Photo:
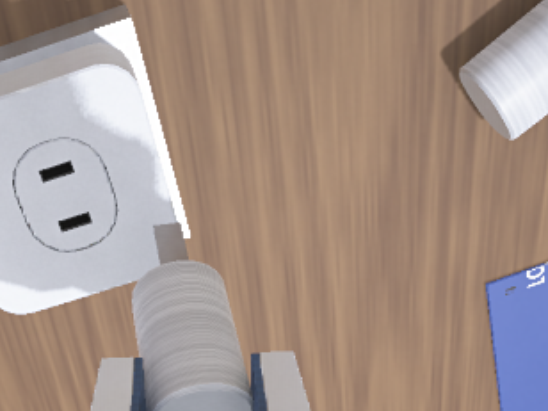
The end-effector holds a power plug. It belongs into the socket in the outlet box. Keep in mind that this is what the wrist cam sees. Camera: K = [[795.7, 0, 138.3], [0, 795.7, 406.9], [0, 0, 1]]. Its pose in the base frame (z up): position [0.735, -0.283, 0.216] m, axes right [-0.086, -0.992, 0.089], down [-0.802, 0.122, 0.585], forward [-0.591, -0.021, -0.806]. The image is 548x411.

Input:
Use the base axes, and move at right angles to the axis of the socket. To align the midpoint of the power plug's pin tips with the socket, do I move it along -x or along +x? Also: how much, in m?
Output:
+x, 0.013 m

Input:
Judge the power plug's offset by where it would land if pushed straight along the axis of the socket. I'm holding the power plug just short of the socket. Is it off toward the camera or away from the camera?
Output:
It's off away from the camera.

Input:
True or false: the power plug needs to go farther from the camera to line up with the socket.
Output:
False

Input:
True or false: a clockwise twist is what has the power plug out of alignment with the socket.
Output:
True

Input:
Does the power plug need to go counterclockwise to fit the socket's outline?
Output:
Yes

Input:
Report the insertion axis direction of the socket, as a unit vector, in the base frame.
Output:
[0.00, 0.00, -1.00]
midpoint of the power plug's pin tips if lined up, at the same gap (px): (66, 206)
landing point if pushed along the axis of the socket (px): (165, 237)
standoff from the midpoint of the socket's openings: 0.006 m
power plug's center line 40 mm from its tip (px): (192, 373)

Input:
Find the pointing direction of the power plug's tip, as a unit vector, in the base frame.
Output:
[0.26, 0.00, -0.97]

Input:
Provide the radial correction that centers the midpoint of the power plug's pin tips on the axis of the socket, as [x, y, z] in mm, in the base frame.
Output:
[12.7, 22.2, 0.0]
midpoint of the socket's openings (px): (66, 197)

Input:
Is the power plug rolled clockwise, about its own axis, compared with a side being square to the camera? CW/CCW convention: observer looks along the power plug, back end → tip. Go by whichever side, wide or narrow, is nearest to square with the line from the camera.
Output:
yes

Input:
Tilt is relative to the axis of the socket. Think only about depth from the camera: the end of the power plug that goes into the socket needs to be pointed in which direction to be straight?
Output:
Away from the camera

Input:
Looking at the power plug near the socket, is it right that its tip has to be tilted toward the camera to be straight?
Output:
No
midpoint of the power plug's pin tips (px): (167, 247)
